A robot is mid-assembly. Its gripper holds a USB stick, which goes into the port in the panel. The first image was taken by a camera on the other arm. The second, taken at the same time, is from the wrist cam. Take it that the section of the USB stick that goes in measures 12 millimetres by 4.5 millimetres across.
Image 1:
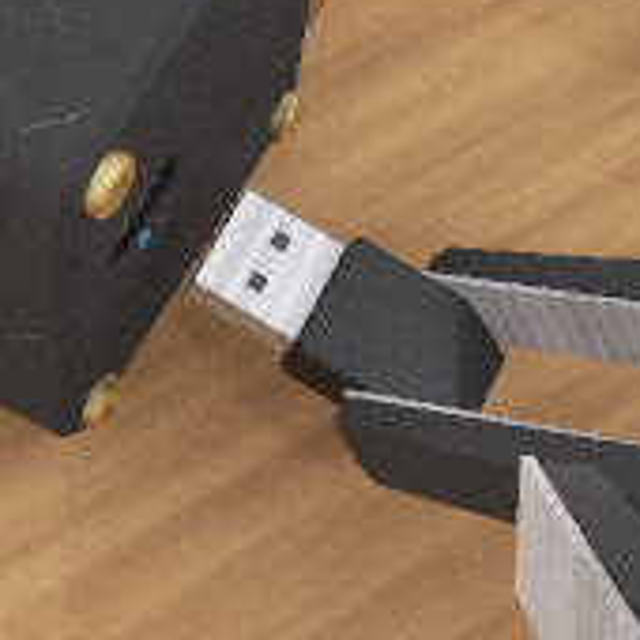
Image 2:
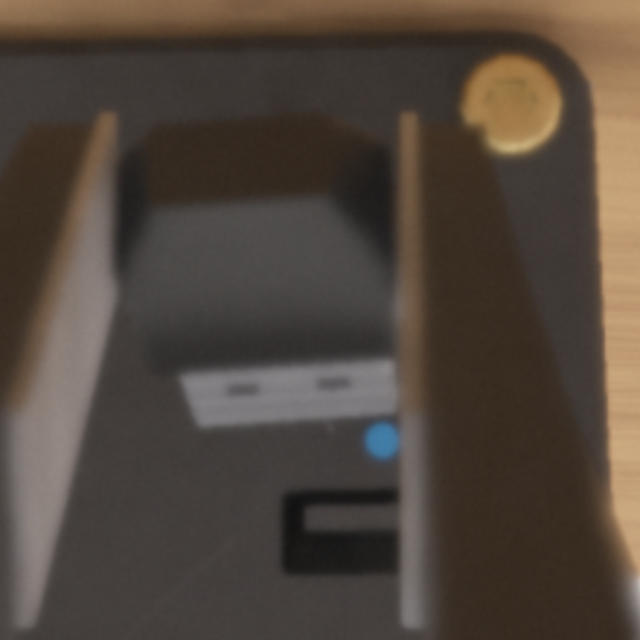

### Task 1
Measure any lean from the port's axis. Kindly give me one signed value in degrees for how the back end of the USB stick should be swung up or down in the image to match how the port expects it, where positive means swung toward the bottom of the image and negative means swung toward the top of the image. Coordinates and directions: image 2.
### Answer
+14°
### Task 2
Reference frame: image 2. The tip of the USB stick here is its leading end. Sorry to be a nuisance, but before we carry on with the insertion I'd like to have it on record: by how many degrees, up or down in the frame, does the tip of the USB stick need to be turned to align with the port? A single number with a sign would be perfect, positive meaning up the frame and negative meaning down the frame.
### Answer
+14°
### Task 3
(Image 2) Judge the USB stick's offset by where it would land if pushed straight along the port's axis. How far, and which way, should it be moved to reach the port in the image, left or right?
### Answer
5.2 mm right
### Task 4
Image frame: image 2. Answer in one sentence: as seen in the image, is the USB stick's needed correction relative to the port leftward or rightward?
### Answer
Its needed correction is rightward.
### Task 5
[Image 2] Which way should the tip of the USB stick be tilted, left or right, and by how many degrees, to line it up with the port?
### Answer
Left, 3 degrees
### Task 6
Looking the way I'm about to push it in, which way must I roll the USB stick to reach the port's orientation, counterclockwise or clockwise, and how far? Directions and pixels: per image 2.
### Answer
Clockwise, 2°.
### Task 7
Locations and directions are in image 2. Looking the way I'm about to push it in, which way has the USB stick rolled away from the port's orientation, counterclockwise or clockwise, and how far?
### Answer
Counterclockwise, 2°.
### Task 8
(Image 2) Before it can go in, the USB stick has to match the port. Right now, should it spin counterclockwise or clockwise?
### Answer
clockwise
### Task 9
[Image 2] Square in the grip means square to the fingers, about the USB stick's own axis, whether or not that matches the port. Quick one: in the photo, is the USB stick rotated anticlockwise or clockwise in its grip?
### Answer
It's rotated anticlockwise in its grip.
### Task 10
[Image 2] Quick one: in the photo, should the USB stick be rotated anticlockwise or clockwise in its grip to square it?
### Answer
It should be rotated clockwise in its grip.
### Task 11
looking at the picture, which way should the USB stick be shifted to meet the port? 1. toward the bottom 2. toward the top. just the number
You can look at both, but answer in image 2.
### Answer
1
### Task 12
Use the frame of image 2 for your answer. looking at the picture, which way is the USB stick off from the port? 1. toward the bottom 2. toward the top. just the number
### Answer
2
